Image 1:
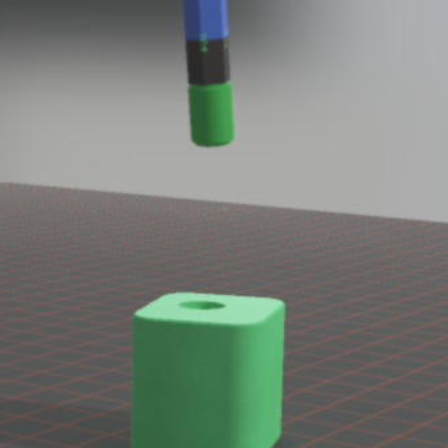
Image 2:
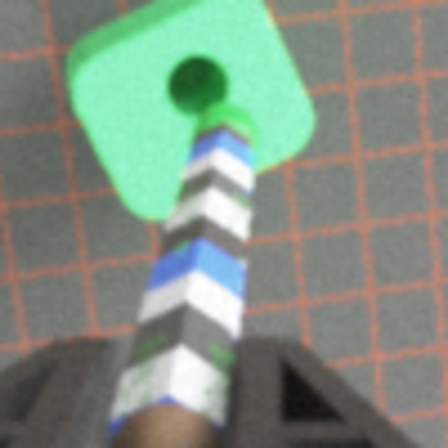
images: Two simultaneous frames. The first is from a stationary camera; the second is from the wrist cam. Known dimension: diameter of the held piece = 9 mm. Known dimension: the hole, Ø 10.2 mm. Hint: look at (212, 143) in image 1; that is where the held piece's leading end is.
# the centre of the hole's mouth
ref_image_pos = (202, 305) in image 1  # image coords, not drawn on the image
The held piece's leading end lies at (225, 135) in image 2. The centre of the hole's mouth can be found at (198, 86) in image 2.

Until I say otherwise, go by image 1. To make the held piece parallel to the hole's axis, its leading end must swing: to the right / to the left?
Left

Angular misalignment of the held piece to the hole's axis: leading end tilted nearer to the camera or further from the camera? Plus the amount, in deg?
8° further

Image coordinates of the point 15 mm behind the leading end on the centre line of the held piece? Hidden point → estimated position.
(208, 71)

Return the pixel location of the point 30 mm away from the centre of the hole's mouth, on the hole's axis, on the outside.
(205, 163)

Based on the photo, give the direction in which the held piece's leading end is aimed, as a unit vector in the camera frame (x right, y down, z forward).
[0.06, 0.94, 0.32]

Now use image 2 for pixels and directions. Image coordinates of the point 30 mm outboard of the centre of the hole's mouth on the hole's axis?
(222, 115)

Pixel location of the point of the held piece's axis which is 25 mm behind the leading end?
(218, 174)

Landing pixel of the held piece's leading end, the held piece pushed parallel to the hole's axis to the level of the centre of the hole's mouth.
(198, 99)

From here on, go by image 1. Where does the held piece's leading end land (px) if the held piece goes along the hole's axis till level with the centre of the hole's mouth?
(209, 306)

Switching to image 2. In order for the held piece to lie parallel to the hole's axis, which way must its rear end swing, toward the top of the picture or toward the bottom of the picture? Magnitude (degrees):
1° up

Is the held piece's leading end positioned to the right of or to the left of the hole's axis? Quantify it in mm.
0.1 mm left
